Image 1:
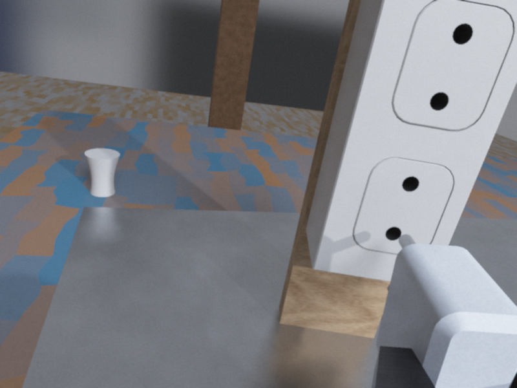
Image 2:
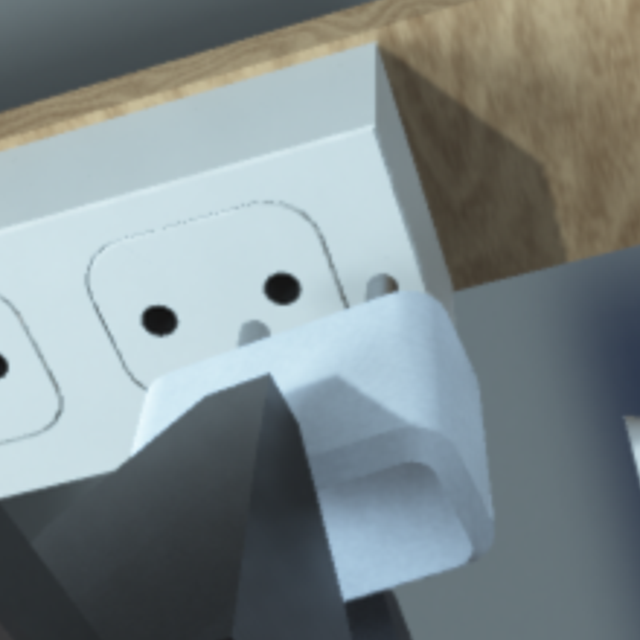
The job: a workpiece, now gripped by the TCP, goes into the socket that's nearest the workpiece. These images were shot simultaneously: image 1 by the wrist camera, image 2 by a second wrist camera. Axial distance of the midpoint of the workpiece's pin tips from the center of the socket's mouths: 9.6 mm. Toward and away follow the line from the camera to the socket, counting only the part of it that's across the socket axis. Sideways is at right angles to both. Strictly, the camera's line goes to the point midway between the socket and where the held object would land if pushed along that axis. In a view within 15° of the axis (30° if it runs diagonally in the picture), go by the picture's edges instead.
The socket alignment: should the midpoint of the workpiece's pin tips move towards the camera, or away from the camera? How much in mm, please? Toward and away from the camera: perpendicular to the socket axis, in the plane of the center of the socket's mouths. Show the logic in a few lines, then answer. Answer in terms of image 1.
Image 1: tip at (398, 264), socket at (401, 209)
Image 2: tip at (317, 308), socket at (220, 305)
Let g be the gap along the axis, d the offset away from image 1's camera, and s the offset to the right in image 1
s ≈ -10.0 mm
In image 1 it looks 14.5 mm out along the axis: 0.52 g + 0.85 d + 0.06 s = 14.5
In image 2 it looks -2.0 mm out along the axis: 0.53 g - 0.81 d - 0.25 s = -2.0
Solving: g = 9.6 mm, d = 11.9 mm
=> 11.9 mm towards
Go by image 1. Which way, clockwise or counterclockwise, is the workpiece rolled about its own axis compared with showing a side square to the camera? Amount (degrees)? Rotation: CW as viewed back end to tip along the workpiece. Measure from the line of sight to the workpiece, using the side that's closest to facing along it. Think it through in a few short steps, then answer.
Across its tip, its midline runs from (392, 263) to (405, 264)
Square to the camera, that would run from (392, 266) to (404, 261)
So it's rolled about 34° clockwise
=> 34 degrees clockwise
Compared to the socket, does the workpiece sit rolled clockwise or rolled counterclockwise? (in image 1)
counterclockwise
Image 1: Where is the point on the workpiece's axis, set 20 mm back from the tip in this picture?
(420, 303)
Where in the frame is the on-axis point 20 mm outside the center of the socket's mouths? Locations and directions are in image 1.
(422, 239)
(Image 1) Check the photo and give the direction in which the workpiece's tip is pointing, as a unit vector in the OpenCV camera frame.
[0.05, -0.39, 0.92]
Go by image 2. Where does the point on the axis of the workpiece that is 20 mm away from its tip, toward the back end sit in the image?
(311, 394)
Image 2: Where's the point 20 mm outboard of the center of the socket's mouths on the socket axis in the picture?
(205, 384)
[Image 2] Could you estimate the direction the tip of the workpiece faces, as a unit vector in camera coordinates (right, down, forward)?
[0.02, -0.54, 0.84]
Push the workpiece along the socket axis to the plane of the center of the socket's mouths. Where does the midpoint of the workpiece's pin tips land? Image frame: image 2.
(320, 273)
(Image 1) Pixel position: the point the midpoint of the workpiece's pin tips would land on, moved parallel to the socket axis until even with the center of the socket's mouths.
(390, 248)
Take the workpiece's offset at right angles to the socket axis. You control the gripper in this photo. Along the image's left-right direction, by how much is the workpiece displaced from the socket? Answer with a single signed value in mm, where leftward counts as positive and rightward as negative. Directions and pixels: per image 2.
-13.6 mm
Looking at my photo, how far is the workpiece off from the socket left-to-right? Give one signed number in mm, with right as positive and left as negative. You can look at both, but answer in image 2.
+13.6 mm
